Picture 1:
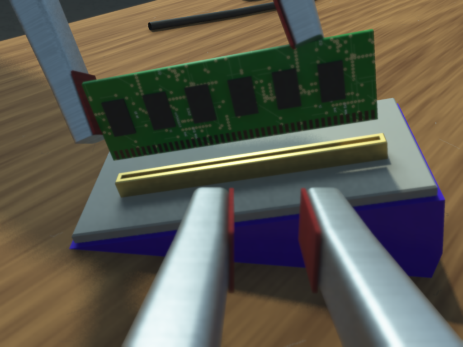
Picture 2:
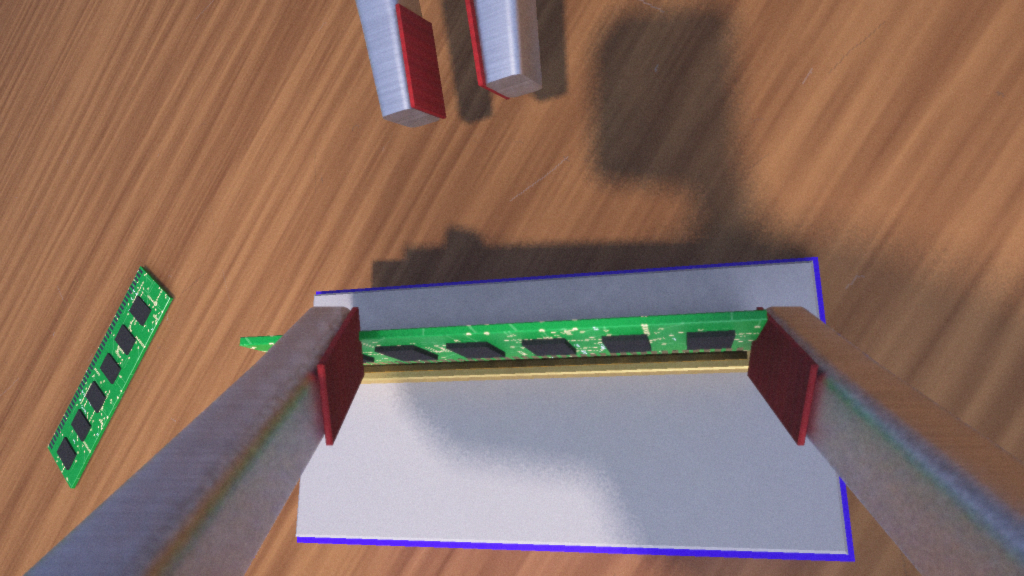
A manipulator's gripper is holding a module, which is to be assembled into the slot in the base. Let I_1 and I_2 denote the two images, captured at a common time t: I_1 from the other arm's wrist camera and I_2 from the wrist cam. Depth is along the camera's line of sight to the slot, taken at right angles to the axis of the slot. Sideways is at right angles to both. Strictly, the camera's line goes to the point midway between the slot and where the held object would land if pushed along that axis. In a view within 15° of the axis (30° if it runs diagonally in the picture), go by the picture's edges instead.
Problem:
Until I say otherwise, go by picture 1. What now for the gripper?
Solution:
It's lined up and straight, so push it straight in.
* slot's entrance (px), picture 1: (245, 158)
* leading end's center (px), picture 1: (240, 140)
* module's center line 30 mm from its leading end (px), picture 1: (221, 58)
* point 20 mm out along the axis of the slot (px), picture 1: (233, 108)
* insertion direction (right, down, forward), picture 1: [0.21, 0.80, 0.57]
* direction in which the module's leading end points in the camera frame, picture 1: [0.21, 0.80, 0.56]
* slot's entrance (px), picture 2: (527, 361)
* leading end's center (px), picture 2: (519, 355)
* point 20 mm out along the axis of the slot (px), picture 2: (504, 347)
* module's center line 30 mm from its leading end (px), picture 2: (476, 329)
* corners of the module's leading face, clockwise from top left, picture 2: (333, 359), (736, 342), (737, 350), (333, 366)
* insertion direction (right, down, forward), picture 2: [0.25, 0.24, 0.94]
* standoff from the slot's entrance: 8 mm
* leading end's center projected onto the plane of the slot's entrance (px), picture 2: (528, 360)
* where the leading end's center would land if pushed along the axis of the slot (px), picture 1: (244, 158)
